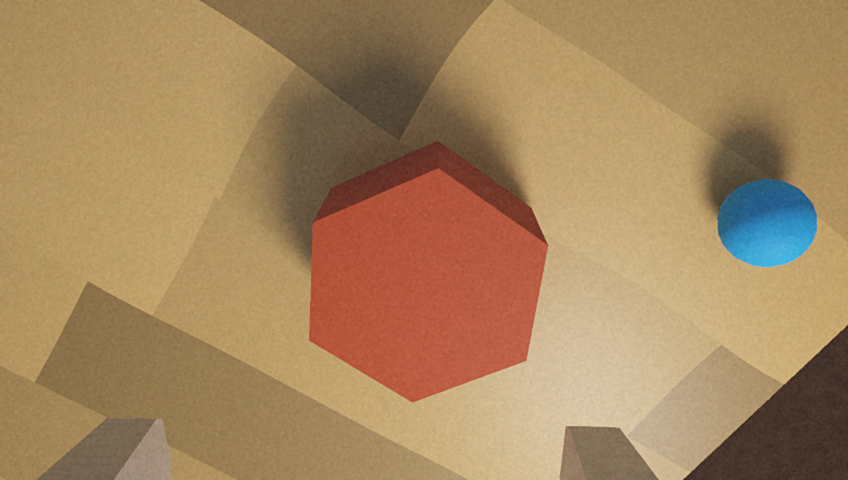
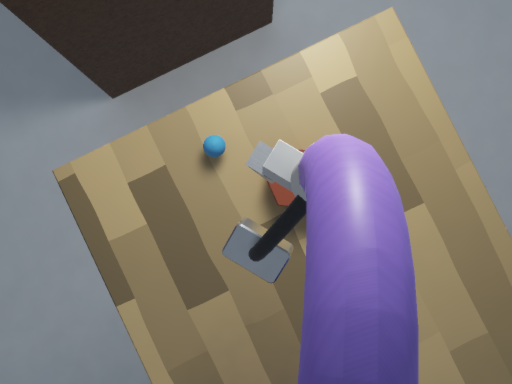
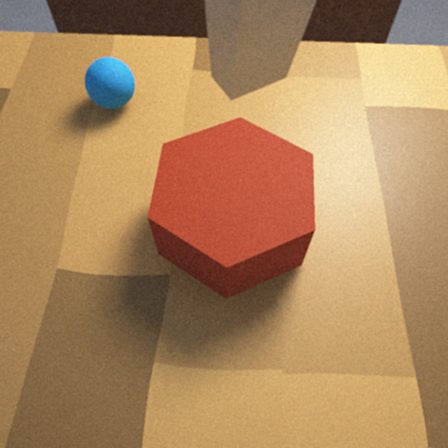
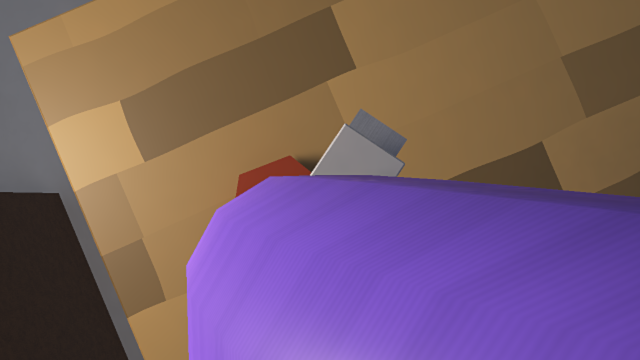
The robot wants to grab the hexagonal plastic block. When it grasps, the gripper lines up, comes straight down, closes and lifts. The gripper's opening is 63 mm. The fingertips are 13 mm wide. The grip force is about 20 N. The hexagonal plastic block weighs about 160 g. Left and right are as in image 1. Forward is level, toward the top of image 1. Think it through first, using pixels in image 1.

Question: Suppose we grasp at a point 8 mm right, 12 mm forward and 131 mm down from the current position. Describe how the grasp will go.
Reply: Open fingertips: [334, 160] and [515, 163]
Their height above the table: 10 mm
Way in: clear.
The fingers overlap it by 27 mm from their tips.
They meet a corner or a slope.
That's too steep for friction to hold.
Answer: It slips out as the fingers close.
